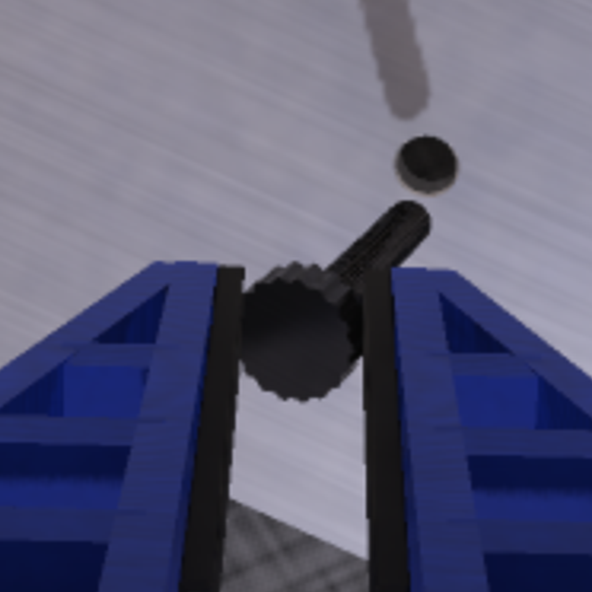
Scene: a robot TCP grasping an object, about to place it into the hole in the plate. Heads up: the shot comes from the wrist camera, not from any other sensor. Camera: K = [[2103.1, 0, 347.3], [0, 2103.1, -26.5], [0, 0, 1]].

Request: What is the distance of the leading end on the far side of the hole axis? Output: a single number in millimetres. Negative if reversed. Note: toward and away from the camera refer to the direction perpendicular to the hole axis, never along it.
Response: 2

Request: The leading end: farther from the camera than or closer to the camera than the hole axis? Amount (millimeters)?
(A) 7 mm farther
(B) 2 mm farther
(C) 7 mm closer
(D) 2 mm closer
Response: B

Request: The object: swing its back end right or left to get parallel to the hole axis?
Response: Right

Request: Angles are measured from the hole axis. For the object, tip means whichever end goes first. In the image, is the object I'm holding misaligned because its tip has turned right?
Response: Yes
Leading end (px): (410, 221)
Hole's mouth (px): (426, 165)
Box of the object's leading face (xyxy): [387, 198, 433, 243]
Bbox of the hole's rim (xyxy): [396, 137, 456, 194]
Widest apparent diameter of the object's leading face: 48 px
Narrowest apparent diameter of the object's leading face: 42 px
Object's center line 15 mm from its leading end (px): (320, 310)
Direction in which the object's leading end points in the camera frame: [0.36, -0.23, 0.90]
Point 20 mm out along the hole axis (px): (381, 293)
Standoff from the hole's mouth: 5 mm
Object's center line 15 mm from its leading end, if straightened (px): (374, 322)
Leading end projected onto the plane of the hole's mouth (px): (419, 193)
